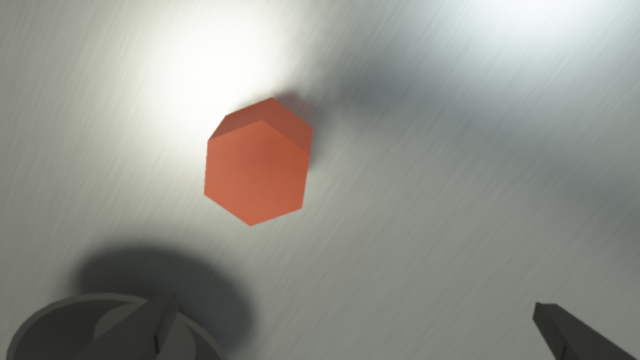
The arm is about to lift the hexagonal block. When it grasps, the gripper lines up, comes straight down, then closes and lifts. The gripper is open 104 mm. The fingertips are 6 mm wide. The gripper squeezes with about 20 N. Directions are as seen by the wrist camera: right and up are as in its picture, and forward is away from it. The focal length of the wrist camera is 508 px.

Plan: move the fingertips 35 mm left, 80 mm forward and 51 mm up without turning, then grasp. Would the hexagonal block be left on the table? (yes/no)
no

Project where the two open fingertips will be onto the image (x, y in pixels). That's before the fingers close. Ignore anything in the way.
[150, 146] and [381, 151]

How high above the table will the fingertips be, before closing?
16 mm
